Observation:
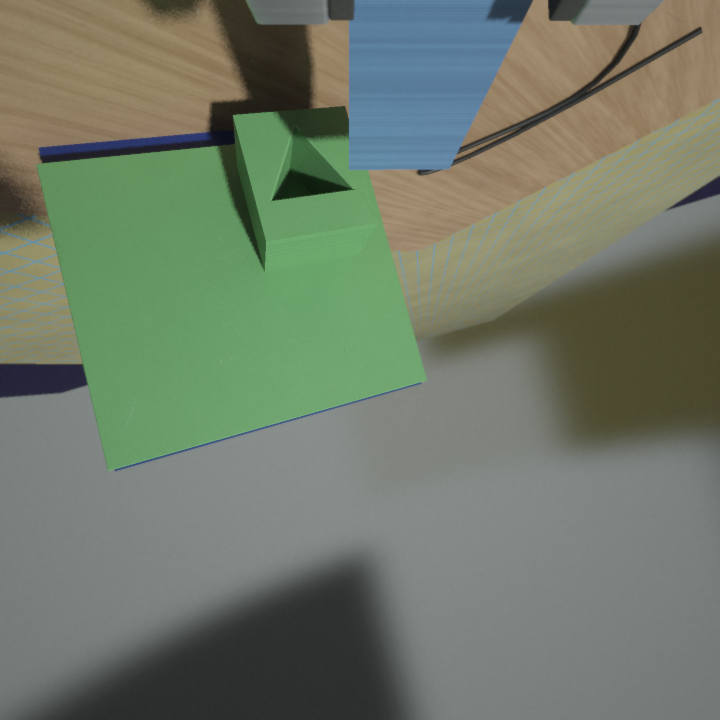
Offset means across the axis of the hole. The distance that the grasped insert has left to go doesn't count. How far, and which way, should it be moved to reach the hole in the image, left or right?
16 mm left
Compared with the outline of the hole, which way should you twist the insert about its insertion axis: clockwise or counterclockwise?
Twist it counterclockwise.
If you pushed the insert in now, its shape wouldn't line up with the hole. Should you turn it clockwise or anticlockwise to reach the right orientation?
Turn it anticlockwise.
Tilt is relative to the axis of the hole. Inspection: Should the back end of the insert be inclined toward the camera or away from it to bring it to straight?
The back end should be inclined 9.3° away from the camera.
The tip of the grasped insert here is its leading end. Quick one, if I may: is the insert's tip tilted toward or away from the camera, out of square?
Away
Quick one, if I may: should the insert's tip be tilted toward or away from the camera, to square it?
Toward
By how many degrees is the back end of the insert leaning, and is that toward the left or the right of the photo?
10.0°, toward the left.
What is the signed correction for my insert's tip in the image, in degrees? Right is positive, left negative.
-10.0°
